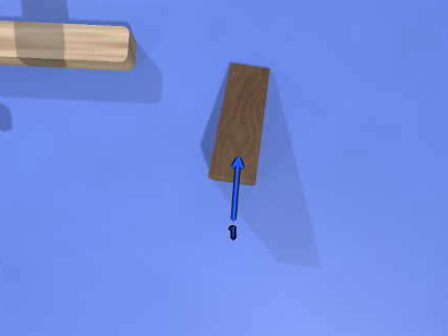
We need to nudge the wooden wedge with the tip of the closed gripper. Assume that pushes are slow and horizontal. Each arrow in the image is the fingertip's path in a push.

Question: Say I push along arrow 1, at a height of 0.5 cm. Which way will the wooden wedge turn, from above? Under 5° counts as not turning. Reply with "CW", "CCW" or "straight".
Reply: straight
